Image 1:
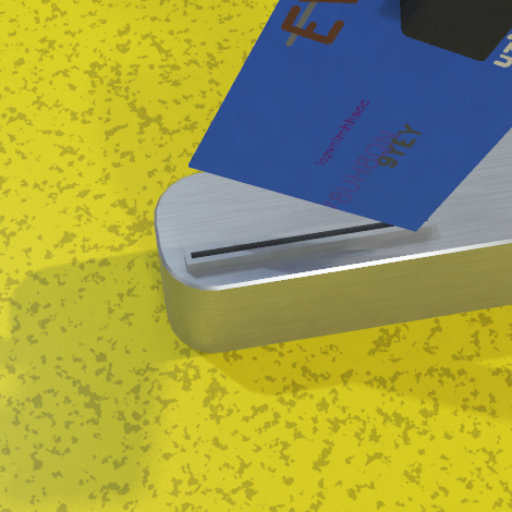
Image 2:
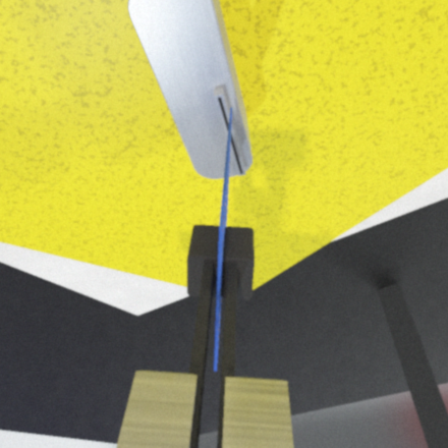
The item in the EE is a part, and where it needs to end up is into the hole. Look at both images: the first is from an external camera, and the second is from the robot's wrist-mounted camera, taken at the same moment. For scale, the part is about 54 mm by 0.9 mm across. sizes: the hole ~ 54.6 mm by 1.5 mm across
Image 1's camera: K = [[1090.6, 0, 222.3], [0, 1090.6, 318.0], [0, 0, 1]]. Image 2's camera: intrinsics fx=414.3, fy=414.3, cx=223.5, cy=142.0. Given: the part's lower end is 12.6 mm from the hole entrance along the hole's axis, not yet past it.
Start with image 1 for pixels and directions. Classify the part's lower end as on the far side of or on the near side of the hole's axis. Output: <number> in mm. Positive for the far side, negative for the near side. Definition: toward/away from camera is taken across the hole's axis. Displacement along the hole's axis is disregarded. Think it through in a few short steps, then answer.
Image 1: leading end at (305, 199), hole at (309, 236)
Image 2: leading end at (228, 161), hole at (231, 139)
Let g be the gap along the axis, d the offset away from image 1's camera, and s the offset to the right in image 1
s ≈ -2.0 mm
In image 1 it looks 7.9 mm out along the axis: 0.49 g + 0.87 d + 0.01 s = 7.9
In image 2 it looks 10.2 mm out along the axis: 0.72 g - 0.12 d - 0.68 s = 10.2
Solving: g = 12.6 mm, d = 2.0 mm
Answer: 2.0
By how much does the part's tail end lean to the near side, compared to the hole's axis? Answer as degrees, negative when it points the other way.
-8
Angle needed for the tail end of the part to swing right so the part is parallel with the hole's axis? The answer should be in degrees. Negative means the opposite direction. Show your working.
Leading end at (305, 199)
50 mm back along its center line: (419, 43)
If it were straight, that would be at (321, 51)
The difference has a component of 98.0 px right
At about 5.64 px/mm, that's 98.0 / 5.64 = 17.4 mm
Its tail end leans asin(17.4 / 50) = 20° that way, so its leading end points left
Answer: -20
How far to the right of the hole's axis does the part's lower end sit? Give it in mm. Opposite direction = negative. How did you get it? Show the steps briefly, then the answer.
Leading end at (305, 199), hole at (309, 236)
Gap along the axis ≈ 12.6 mm
Pushed straight in, it lands at (302, 228)
Its miss has a component of 8.7 px left
Scale that way ≈ 4.41 px/mm
Offset = 8.7 / 4.41 = 2.0 mm
Answer: -2.0
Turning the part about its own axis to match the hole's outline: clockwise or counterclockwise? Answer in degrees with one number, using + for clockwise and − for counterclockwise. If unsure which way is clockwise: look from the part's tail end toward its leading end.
-14
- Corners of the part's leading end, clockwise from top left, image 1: (194, 166), (409, 227), (409, 230), (194, 169)
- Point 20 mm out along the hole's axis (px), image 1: (315, 190)
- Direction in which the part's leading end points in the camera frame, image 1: [-0.35, 0.47, 0.81]
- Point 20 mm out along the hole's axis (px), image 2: (234, 171)
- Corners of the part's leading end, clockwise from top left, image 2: (230, 110), (232, 110), (227, 207), (225, 207)
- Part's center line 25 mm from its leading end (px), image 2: (226, 190)
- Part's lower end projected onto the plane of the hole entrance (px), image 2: (227, 142)
